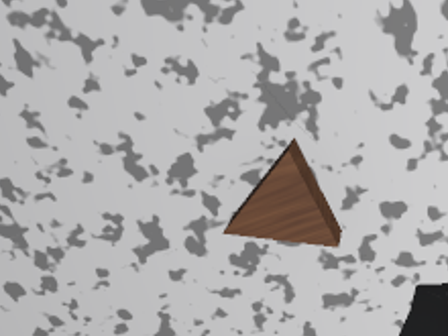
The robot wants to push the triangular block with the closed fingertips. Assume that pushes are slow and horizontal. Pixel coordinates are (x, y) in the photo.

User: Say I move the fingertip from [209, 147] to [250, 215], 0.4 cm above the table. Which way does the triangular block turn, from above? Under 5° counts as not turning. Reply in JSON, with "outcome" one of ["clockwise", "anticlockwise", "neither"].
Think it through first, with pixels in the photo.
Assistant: In the photo, it goes mostly down.
The center of mass is at [286, 204]. Projected to the push's height, it's at [287, 200].
The push's line passes left of the center of mass.
Pushing down, left of the center of mass, turns it counterclockwise.
Answer: {"outcome": "anticlockwise"}
